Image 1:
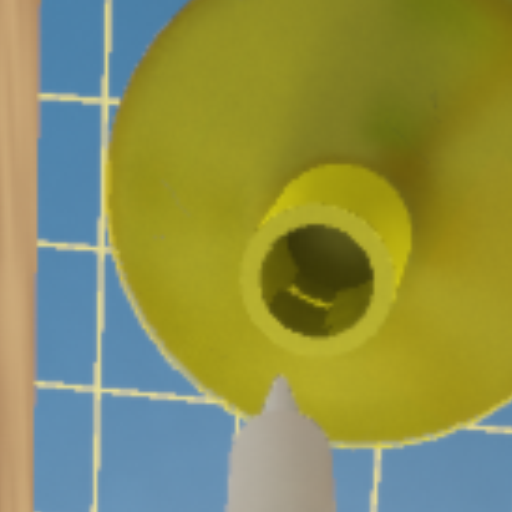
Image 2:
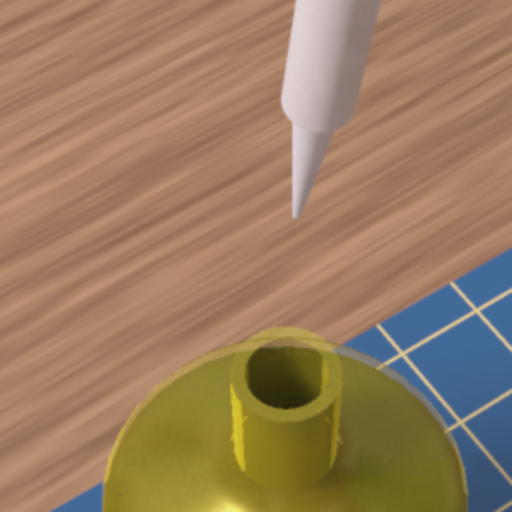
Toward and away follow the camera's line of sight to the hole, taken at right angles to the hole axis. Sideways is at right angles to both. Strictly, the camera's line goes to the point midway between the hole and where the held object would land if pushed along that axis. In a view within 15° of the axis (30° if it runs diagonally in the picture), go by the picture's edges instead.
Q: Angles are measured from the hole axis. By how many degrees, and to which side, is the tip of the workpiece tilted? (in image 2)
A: 6° to the left
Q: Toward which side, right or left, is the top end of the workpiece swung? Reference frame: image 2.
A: right
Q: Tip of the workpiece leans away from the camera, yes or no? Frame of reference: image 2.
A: Yes
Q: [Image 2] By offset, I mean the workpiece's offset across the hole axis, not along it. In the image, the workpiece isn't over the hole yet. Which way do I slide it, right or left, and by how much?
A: Left, 1 mm
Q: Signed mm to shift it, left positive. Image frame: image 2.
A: 1 mm
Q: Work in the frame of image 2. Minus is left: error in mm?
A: 1 mm
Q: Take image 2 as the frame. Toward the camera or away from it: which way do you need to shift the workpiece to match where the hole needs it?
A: Away
